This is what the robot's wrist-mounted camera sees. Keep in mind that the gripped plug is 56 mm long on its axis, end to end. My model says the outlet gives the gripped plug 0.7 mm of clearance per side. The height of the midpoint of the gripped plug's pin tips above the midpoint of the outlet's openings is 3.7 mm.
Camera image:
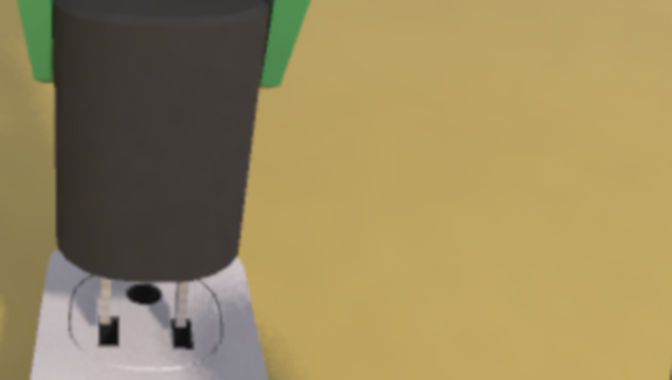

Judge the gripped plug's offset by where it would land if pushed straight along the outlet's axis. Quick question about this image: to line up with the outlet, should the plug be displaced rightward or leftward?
It should be displaced rightward.

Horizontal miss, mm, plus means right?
-0.6 mm

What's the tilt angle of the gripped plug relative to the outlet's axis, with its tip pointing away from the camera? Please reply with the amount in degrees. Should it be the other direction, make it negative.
0
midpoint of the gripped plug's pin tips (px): [142, 297]
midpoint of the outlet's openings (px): [144, 313]
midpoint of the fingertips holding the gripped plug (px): [154, 68]
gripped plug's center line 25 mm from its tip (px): [148, 172]
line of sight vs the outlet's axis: 52°
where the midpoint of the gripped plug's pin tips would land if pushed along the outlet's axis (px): [141, 313]
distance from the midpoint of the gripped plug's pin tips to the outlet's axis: 0.6 mm
